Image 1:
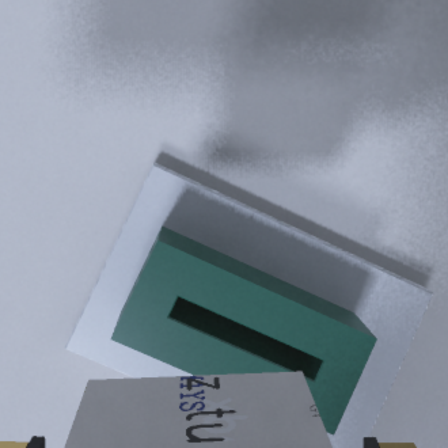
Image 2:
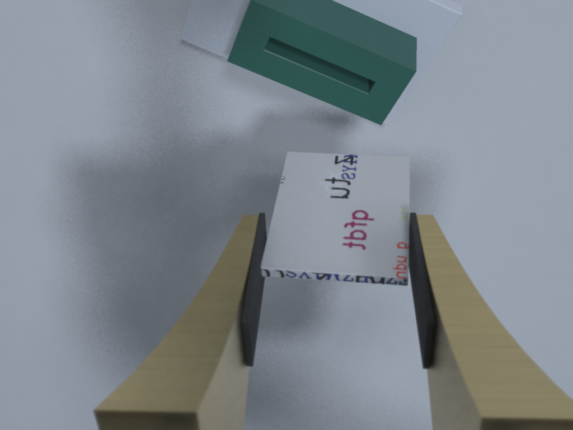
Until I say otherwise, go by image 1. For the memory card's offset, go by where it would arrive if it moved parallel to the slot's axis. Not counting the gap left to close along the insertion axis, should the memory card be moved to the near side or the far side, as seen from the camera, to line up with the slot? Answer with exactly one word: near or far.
far

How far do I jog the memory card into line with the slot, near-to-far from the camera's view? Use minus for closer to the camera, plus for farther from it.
+5.4 mm

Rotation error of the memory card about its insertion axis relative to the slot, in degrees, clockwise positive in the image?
-25

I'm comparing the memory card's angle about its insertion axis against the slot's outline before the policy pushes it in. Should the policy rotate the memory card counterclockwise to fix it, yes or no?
No.

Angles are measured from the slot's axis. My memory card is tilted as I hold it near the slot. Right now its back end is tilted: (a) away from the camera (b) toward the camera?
a

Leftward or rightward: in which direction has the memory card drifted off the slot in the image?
Leftward

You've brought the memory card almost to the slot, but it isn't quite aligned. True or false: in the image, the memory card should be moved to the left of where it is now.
False

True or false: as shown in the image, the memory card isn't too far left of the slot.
False
